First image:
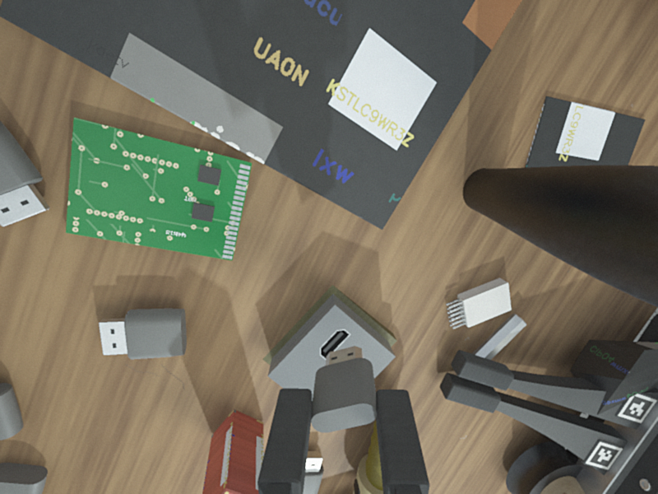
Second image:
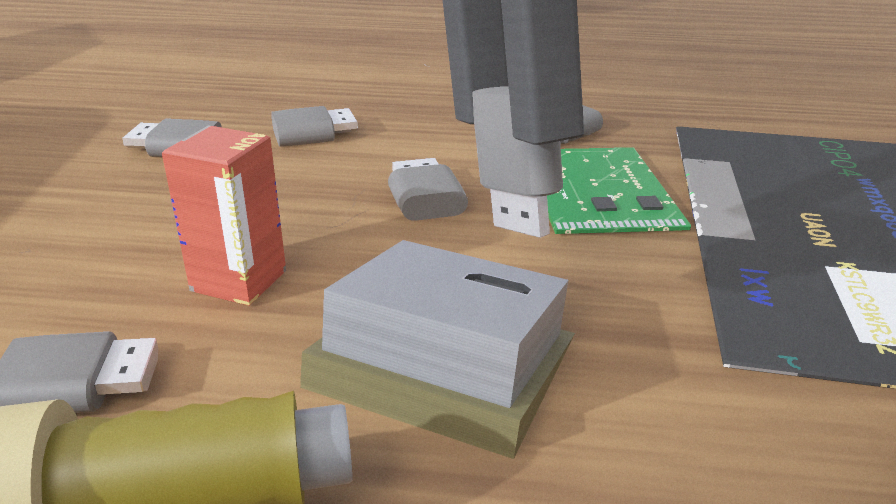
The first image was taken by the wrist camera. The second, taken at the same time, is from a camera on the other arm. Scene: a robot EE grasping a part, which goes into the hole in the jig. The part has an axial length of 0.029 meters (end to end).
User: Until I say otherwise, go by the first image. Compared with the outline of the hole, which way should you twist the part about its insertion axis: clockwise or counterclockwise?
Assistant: Twist it counterclockwise.
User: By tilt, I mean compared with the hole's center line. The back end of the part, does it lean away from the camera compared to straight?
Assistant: Yes
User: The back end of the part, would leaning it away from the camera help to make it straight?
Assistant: No
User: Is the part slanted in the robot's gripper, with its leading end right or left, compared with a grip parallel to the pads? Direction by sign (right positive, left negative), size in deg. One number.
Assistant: 0
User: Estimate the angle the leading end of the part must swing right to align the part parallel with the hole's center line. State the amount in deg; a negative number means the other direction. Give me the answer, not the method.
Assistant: -7
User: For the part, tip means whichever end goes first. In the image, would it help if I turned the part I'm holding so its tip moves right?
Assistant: No
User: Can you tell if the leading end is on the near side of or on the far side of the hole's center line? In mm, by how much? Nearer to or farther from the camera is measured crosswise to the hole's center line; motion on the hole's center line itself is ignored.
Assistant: 2.2 mm to the near side
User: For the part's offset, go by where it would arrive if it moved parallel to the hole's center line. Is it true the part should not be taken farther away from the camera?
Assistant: No
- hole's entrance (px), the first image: [333, 343]
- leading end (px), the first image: [344, 353]
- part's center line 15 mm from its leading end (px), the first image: [343, 383]
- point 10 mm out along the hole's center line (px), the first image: [335, 355]
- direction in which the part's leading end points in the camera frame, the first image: [0.01, -0.35, 0.94]
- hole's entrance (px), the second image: [498, 282]
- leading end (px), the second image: [524, 229]
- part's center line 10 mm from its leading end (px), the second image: [520, 182]
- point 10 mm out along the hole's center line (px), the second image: [504, 239]
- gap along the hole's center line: 13.4 mm
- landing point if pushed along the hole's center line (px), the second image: [516, 288]
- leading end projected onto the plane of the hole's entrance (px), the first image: [341, 336]
